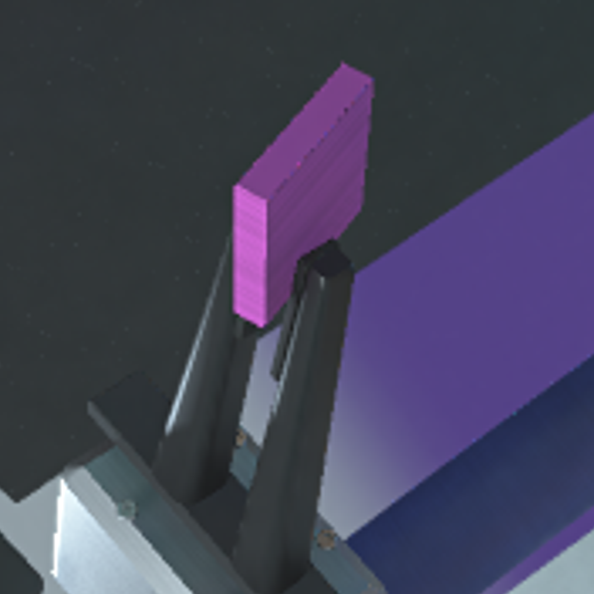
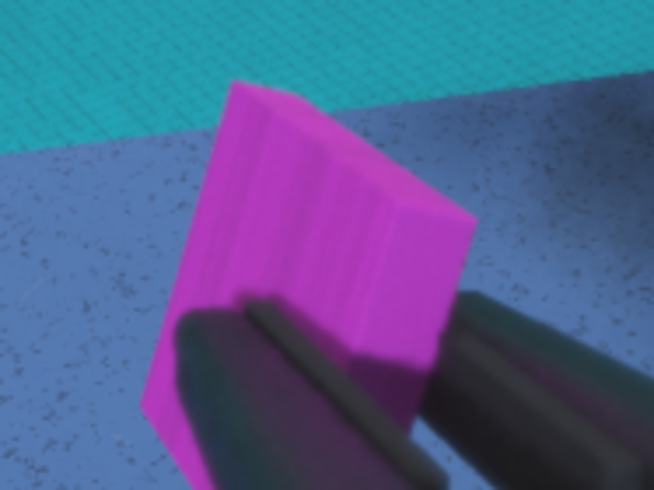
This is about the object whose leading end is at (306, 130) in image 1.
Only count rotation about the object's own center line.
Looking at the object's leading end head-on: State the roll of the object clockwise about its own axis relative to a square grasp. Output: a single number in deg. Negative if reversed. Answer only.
-17
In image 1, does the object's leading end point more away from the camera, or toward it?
toward
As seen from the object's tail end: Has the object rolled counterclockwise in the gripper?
no
